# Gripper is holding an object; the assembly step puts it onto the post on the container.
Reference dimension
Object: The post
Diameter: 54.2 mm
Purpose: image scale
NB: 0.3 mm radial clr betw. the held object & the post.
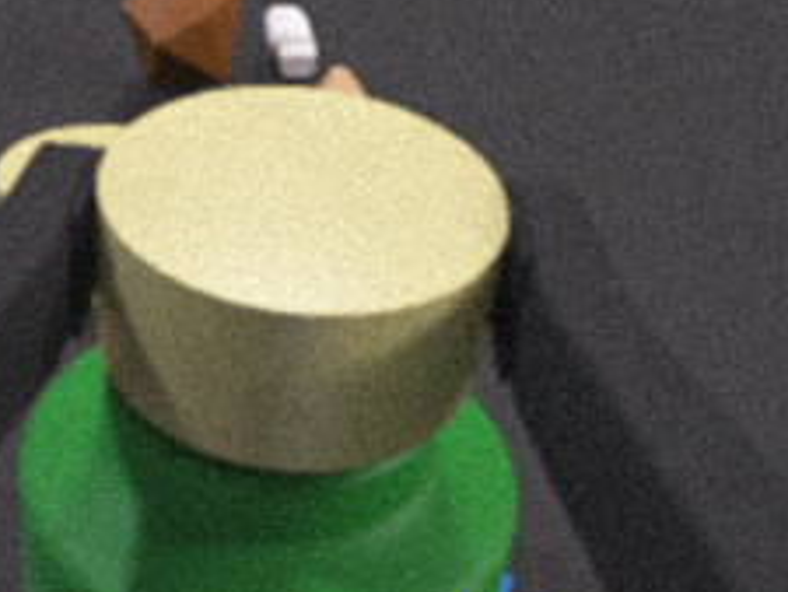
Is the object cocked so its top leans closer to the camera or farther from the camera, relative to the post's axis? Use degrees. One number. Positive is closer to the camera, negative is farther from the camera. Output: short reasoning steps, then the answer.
Bottom at (284, 331)
20 mm back along its center line: (296, 225)
If it were straight, that would be at (294, 220)
The difference has a component of 4.5 px closer to the camera
At about 3.51 px/mm, that's 4.5 / 3.51 = 1.3 mm
Its top leans asin(1.3 / 20) = 4° that way, so its bottom points farther from the camera
Final answer: 4
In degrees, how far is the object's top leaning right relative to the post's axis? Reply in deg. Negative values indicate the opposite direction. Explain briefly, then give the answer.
Bottom at (284, 331)
20 mm back along its center line: (296, 225)
If it were straight, that would be at (294, 220)
The difference has a component of 3.0 px right
At about 6.86 px/mm, that's 3.0 / 6.86 = 0.4 mm
Its top leans asin(0.4 / 20) = 1° that way, so its bottom points left
Final answer: 1
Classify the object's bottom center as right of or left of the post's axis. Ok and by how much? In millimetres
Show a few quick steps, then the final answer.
Bottom at (284, 331), post at (272, 364)
Gap along the axis ≈ 8.3 mm
Pushed straight on, it lands at (281, 373)
Its miss has a component of 9.9 px right
Scale that way ≈ 6.32 px/mm
Offset = 9.9 / 6.32 = 1.6 mm
Final answer: 1.6 mm right
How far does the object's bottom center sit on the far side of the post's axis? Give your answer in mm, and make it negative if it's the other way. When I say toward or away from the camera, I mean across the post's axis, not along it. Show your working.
Bottom at (284, 331), post at (272, 364)
Gap along the axis ≈ 8.3 mm
Pushed straight on, it lands at (281, 373)
Its miss has a component of 7.9 px closer to the camera
Scale that way ≈ 3.94 px/mm
Offset = 7.9 / 3.94 = 2.0 mm
Final answer: -2.0
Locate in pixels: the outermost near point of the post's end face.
(262, 479)
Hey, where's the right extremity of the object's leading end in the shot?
(474, 352)
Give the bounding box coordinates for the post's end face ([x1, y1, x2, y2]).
[109, 274, 437, 481]
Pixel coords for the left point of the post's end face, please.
(112, 349)
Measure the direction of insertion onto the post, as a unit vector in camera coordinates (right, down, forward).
[-0.02, 0.89, 0.46]
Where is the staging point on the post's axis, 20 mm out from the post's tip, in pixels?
(280, 259)
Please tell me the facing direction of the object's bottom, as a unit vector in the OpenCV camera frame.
[-0.04, 0.86, 0.52]
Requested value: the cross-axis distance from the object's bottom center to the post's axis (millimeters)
2.5
